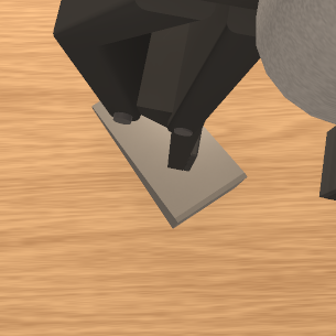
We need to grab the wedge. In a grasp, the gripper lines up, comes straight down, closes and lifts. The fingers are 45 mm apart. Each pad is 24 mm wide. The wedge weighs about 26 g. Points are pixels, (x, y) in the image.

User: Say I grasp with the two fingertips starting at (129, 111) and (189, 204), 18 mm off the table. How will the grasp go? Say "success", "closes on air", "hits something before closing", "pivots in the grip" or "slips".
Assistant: hits something before closing
